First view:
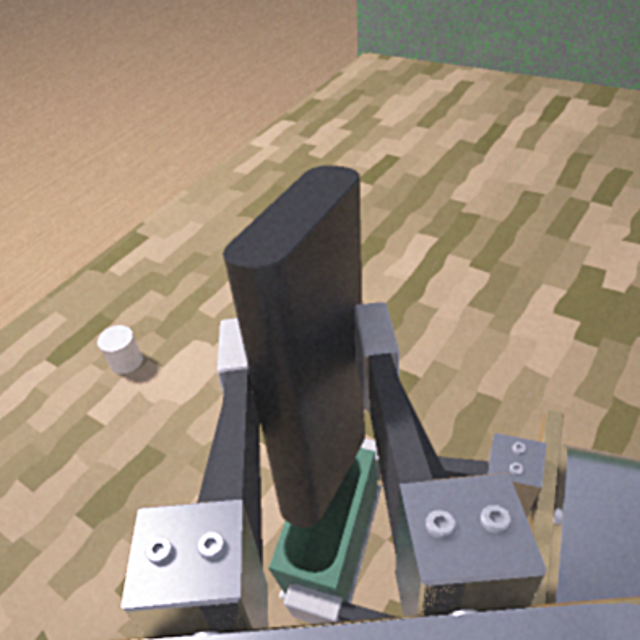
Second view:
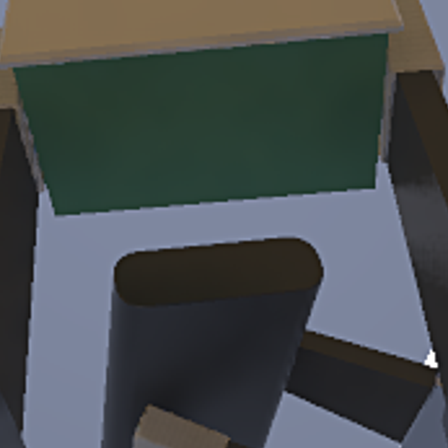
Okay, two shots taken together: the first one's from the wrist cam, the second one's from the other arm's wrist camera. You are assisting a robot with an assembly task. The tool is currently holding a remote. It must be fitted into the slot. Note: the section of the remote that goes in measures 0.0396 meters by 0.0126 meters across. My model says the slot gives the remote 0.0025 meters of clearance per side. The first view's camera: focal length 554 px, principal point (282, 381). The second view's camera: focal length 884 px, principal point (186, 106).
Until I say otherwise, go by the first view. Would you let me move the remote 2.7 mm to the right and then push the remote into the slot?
No. That move goes the wrong way. Tilt the remote's tail end 4° to the left and 10° nearer to the camera, pivoting on its leading end. Roll it 9° anticlockwise, as seen from its tail end. Shift the remote 2.7 mm to the left. Then guide it straight in.
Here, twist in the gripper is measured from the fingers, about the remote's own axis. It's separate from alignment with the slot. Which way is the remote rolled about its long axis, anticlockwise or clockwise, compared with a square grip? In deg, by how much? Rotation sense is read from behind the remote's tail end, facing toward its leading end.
32° clockwise
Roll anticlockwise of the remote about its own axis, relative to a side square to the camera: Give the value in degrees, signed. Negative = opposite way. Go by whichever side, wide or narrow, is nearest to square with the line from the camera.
-32
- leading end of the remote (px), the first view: (324, 471)
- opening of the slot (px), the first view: (324, 506)
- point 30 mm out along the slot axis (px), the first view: (314, 467)
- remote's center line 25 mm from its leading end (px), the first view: (318, 415)
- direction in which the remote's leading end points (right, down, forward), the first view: [0.12, 0.71, 0.70]
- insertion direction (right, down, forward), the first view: [0.16, 0.57, 0.81]
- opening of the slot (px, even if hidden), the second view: (210, 151)
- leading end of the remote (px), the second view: (220, 269)
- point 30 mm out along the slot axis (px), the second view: (220, 261)
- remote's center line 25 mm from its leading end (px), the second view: (205, 342)
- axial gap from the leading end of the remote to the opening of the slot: 28.6 mm
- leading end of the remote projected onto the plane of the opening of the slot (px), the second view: (209, 164)
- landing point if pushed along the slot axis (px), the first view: (333, 508)
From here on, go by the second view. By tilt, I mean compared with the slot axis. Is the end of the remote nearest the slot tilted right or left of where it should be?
right
